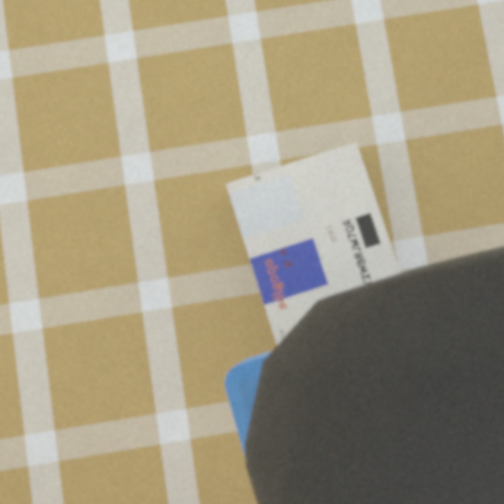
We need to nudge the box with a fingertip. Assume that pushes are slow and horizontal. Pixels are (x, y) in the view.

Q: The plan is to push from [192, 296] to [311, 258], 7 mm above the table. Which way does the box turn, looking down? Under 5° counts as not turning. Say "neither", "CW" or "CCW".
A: neither
